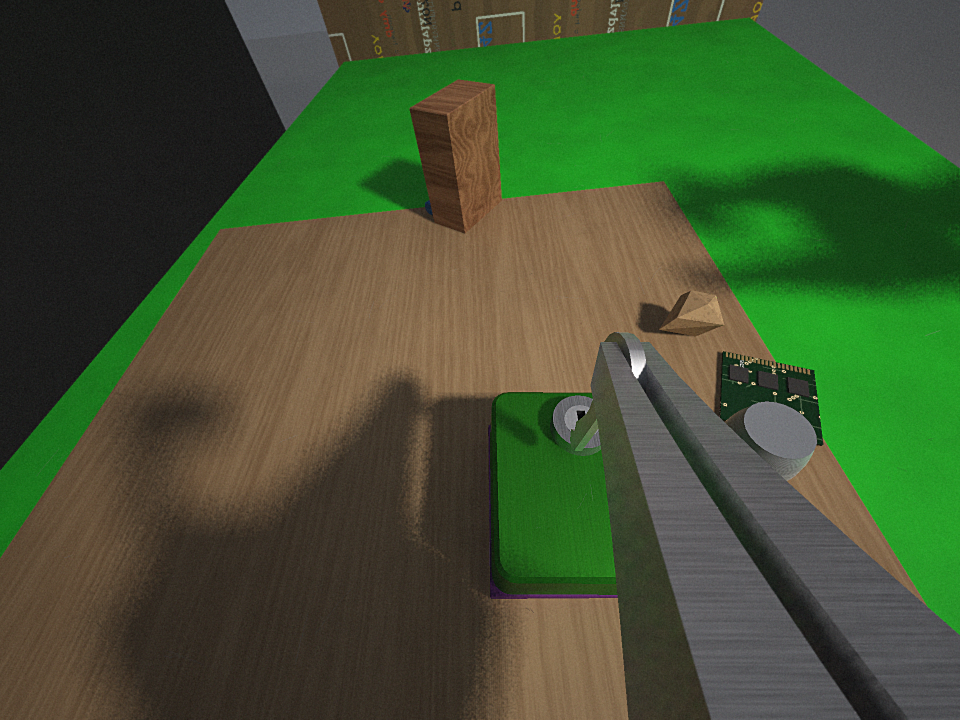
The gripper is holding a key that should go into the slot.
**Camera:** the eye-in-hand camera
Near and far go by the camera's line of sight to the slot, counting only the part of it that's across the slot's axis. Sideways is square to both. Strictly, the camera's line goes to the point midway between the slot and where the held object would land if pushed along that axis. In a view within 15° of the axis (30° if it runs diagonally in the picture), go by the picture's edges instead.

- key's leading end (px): (574, 442)
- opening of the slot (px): (582, 420)
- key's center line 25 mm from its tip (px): (595, 410)
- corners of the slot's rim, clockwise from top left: (576, 410), (584, 410), (588, 430), (579, 430)
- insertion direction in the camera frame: [0.00, 0.60, 0.80]
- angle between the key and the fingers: 72°
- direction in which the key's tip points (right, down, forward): [-0.07, 0.57, 0.82]
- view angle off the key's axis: 28°
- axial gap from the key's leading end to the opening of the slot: 0.97 cm
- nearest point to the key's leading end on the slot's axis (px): (587, 408)
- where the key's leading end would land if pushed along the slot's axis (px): (568, 453)

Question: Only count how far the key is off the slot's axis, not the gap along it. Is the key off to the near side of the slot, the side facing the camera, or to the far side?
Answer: near

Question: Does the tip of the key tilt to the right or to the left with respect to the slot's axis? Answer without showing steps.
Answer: left

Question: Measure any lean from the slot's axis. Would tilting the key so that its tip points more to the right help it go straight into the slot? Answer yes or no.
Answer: yes
